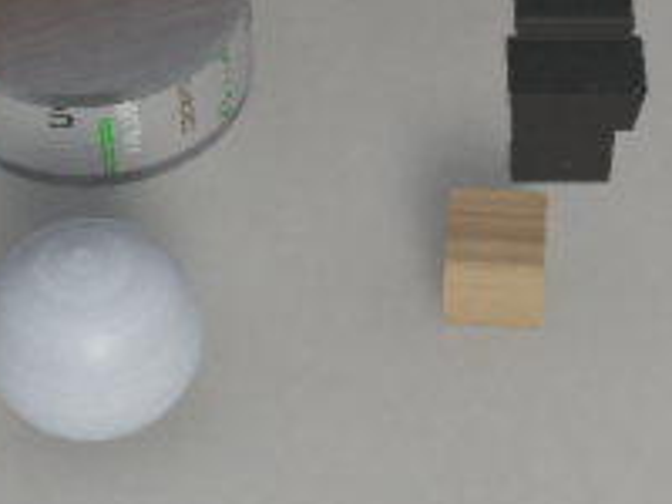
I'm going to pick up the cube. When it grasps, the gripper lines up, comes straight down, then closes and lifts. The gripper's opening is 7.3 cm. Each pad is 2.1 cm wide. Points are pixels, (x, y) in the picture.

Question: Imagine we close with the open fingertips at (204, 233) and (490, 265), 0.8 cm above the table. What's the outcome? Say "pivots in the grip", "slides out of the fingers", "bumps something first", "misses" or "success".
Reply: bumps something first
